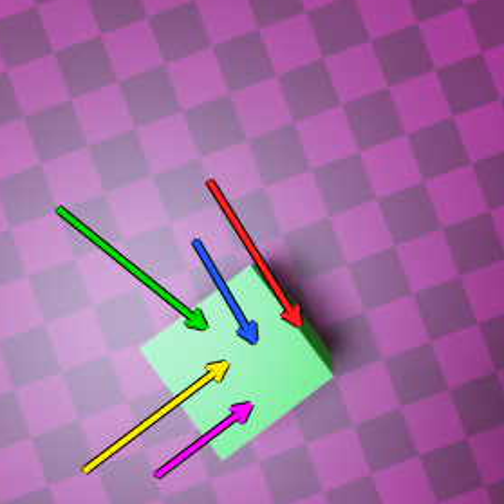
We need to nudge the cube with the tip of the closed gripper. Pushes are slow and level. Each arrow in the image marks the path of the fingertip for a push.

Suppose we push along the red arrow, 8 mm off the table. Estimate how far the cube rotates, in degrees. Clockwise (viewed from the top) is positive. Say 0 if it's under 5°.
59
